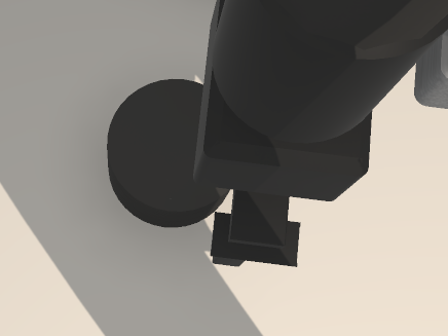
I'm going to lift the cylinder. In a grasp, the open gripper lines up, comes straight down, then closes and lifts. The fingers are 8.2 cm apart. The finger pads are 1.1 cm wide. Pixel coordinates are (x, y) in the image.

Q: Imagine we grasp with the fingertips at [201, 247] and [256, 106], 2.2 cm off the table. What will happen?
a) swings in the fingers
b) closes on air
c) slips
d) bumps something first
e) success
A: c
